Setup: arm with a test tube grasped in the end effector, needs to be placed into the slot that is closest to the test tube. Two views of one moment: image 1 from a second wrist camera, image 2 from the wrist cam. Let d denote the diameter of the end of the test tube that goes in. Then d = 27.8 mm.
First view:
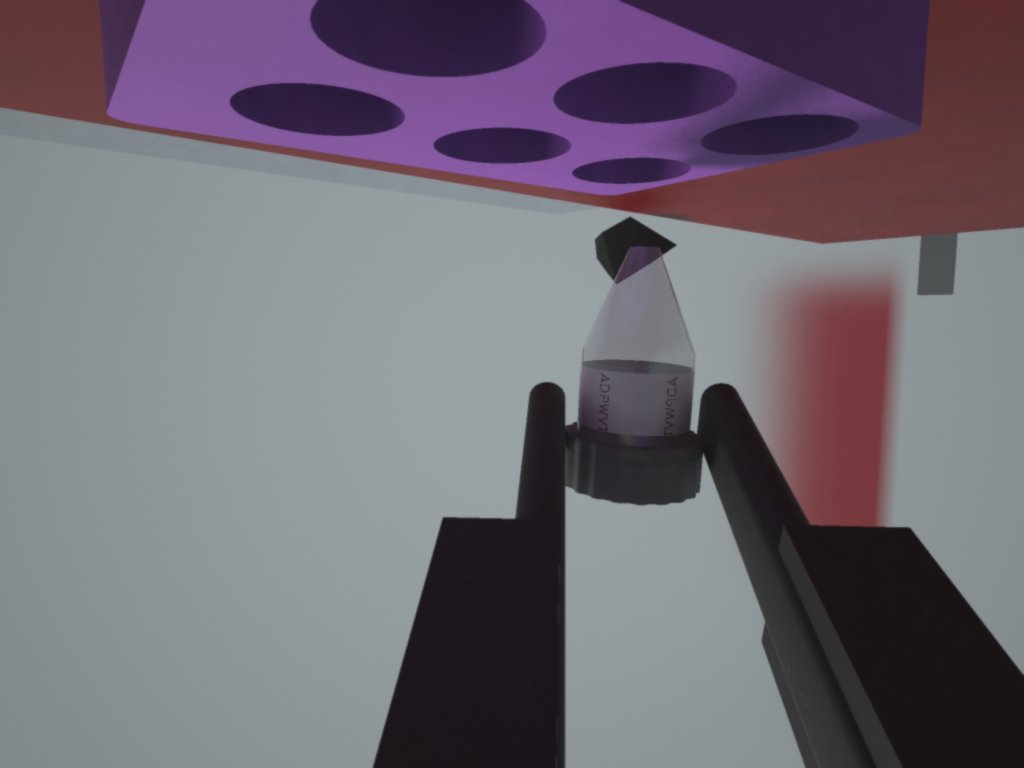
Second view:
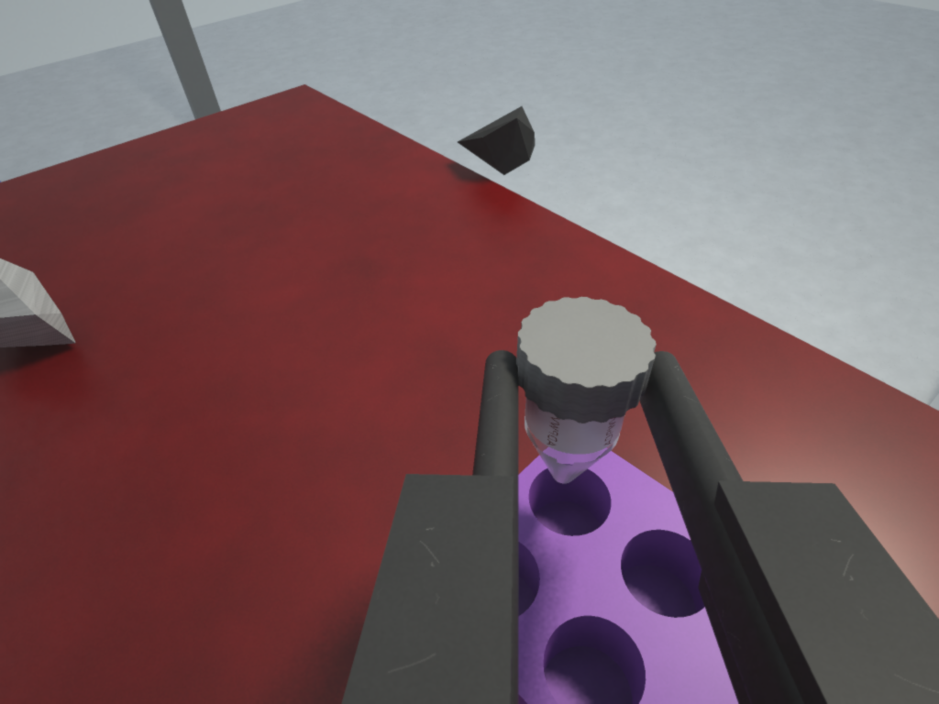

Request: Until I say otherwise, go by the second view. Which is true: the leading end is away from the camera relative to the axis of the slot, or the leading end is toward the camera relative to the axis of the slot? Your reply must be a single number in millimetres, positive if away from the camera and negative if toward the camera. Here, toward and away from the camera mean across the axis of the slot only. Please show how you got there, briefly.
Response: The second view: leading end at [563, 474], slot at [569, 498]
The first view: leading end at [644, 247], slot at [630, 171]
Let g be the gap along the axis, d the offset away from the second view's camera, and s the offset to the right in the second view
s ≈ -3.0 mm
In the second view it looks 7.0 mm out along the axis: 0.52 g + 0.85 d + 0.01 s = 7.0
In the first view it looks 17.5 mm out along the axis: 0.98 g + 0.2 d - 0.05 s = 17.5
Solving: g = 18.3 mm, d = -2.9 mm
Answer: -2.9
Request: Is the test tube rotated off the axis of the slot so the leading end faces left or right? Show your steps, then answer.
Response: Leading end at [563, 474]
50 mm back along its center line: [582, 362]
If it were straight, that would be at [574, 367]
The difference has a component of 6.8 px right
At about 3.86 px/mm, that's 6.8 / 3.86 = 1.8 mm
Its rear end leans asin(1.8 / 50) = 2° that way, so its leading end points left
Answer: left
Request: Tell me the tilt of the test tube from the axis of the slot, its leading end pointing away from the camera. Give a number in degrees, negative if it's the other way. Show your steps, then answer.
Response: If it were straight, the test tube would be seen about 34° from end-on
It's seen about 36° from end-on
Its rear end leans 36 - 34 = 2° away from the camera, so its leading end points toward the camera
Answer: -2
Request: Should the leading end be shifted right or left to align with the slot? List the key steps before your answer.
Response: Leading end at [563, 474], slot at [569, 498]
Gap along the axis ≈ 18.3 mm
Pushed straight in, it lands at [559, 504]
Its miss has a component of 8.9 px left
Scale that way ≈ 2.94 px/mm
Offset = 8.9 / 2.94 = 3.0 mm
Answer: right
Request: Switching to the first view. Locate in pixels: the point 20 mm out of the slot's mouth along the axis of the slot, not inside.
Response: [629, 255]
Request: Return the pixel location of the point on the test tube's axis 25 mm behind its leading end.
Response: [637, 351]
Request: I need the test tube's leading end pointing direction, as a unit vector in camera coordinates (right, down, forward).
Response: [0.04, -0.99, -0.15]
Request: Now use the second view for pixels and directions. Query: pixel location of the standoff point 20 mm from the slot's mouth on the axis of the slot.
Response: [573, 465]
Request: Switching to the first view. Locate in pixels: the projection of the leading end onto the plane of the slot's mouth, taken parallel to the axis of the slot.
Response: [646, 169]
